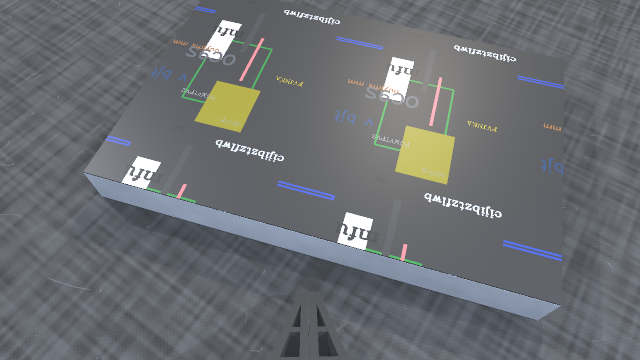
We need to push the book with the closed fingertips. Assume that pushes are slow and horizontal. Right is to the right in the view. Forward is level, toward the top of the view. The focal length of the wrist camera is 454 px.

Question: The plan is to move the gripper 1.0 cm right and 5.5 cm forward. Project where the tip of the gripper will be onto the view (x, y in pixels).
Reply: (330, 189)

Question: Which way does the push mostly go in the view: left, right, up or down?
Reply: up

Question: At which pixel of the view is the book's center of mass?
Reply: (345, 124)

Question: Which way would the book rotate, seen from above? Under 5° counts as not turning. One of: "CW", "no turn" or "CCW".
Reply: no turn
